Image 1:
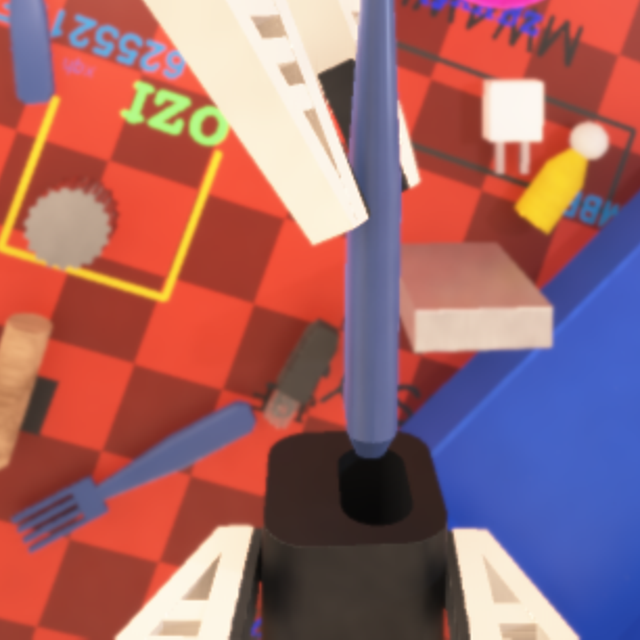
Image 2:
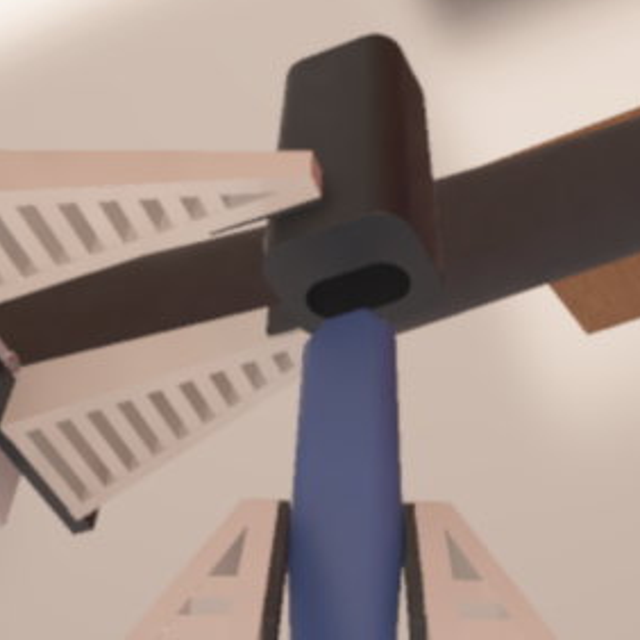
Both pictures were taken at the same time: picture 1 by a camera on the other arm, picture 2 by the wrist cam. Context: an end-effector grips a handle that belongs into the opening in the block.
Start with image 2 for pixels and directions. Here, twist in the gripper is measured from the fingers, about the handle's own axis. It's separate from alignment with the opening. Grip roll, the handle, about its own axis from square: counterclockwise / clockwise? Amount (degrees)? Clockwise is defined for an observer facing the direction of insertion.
25° counterclockwise

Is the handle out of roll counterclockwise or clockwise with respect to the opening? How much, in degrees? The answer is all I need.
0°

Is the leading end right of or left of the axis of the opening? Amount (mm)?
1 mm left

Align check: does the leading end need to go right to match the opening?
Yes
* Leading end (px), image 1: [368, 439]
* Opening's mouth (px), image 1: [373, 482]
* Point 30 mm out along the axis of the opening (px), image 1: [379, 281]
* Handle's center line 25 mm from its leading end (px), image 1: [371, 269]
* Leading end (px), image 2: [349, 322]
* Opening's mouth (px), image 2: [357, 291]
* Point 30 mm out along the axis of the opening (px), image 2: [356, 453]
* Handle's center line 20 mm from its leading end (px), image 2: [347, 431]
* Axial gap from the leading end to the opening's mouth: 7 mm
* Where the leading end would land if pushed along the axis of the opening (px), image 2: [350, 289]
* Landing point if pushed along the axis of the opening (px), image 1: [367, 487]
